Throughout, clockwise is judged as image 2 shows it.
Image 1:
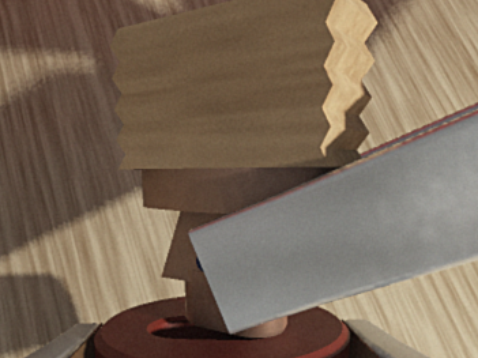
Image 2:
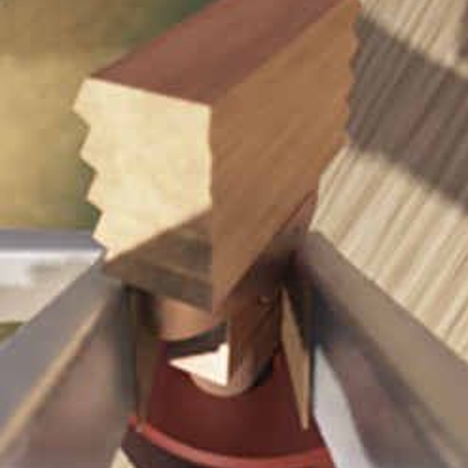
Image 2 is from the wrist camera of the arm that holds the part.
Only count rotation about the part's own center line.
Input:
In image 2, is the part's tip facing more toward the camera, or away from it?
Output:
Away
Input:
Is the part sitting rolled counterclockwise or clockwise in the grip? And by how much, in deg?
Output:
Clockwise, 29°
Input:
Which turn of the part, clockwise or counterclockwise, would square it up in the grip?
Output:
Counterclockwise
